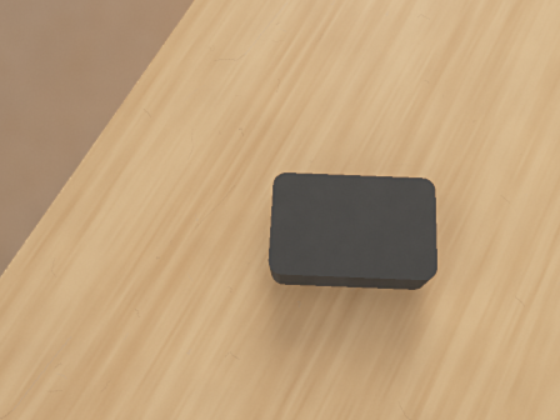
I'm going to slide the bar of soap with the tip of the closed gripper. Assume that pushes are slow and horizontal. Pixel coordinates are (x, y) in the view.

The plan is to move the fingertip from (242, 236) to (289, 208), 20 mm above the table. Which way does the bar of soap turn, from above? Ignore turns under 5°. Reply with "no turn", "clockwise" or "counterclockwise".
clockwise
